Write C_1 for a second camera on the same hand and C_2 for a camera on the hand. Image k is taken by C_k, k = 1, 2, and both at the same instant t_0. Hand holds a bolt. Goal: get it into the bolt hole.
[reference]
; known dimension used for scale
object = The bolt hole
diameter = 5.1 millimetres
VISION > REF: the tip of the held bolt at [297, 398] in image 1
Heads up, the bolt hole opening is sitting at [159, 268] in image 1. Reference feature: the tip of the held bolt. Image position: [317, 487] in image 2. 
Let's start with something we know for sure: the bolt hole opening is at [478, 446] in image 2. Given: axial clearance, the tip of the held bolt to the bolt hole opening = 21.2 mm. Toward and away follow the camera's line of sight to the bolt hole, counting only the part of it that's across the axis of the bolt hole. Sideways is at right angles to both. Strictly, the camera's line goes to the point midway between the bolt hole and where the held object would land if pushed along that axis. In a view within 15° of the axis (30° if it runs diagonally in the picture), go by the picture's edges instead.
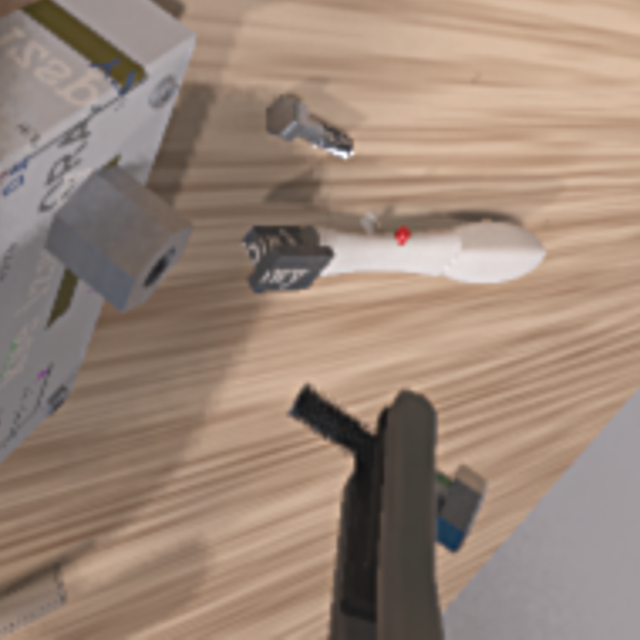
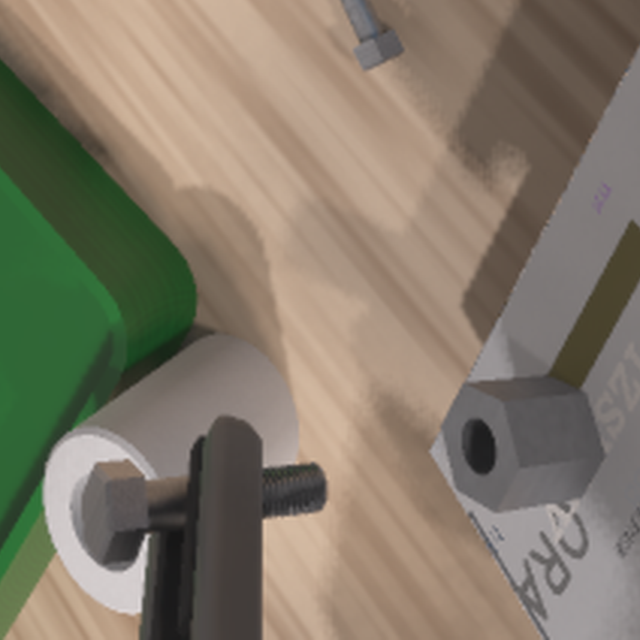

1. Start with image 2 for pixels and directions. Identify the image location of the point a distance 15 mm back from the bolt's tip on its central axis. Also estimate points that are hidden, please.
[167, 504]
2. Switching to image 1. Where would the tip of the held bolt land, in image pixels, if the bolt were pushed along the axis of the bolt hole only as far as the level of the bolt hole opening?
[148, 277]
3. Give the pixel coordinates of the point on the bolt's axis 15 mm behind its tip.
[417, 480]
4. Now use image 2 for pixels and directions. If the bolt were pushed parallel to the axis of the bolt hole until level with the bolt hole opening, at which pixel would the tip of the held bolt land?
[488, 463]
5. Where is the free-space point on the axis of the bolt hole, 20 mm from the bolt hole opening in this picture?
[319, 466]
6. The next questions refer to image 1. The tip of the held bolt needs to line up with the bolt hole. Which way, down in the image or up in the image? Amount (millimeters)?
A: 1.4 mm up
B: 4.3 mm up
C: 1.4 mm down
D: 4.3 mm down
A
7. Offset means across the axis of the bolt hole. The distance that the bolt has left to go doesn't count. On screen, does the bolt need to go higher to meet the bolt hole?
Yes
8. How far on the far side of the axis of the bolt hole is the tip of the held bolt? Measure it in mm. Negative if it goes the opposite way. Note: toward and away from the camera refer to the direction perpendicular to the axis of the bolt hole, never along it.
-1.2
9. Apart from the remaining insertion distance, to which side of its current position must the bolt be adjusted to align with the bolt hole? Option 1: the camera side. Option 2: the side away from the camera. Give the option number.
2
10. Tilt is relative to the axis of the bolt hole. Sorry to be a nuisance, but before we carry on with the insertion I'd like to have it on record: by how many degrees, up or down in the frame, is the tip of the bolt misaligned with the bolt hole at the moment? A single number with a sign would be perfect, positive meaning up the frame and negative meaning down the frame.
-5°
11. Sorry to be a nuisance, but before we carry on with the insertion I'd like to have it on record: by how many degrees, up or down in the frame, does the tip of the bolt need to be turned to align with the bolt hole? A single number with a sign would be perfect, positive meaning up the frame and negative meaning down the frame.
+5°
